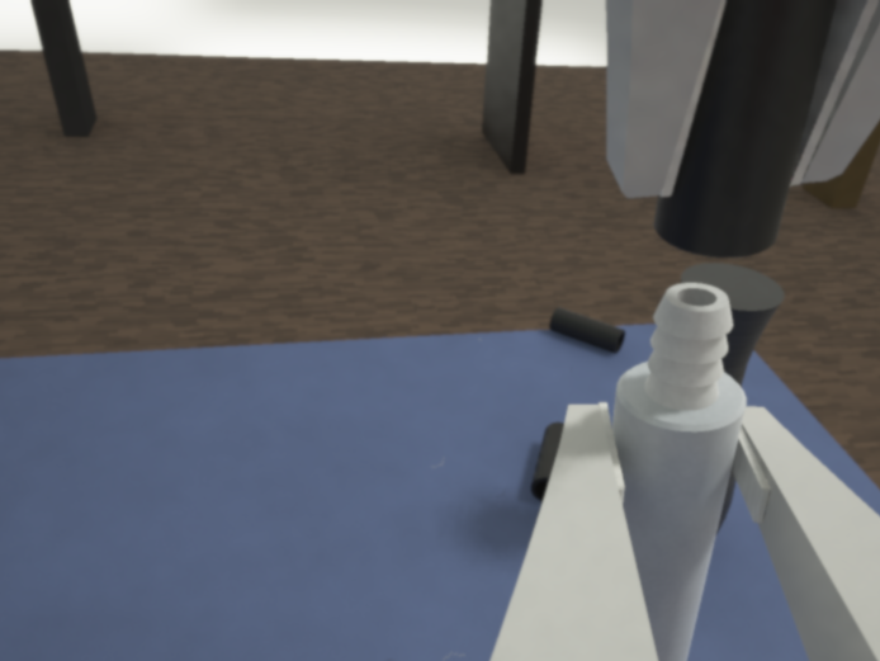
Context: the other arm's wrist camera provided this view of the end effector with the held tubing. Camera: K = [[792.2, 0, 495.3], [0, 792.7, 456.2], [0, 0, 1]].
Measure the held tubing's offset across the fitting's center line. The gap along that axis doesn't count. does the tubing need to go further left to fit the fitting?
yes
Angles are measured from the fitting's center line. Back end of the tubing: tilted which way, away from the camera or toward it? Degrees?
Toward the camera, 3°
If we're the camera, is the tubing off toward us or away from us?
toward us
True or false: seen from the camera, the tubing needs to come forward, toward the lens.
False
